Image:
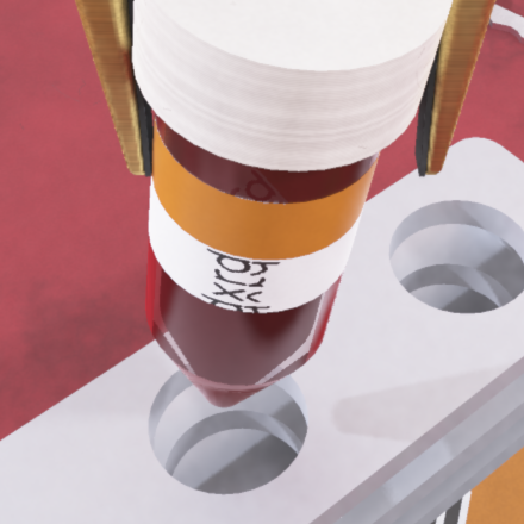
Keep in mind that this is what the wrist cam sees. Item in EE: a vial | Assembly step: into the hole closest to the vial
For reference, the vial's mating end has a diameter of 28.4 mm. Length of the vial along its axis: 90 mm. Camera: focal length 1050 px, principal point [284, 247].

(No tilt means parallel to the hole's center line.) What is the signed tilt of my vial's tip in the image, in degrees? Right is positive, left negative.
-9°

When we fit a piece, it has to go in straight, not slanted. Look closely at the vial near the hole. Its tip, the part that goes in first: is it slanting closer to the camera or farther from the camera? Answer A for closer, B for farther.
B

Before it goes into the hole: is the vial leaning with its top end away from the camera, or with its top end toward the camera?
toward
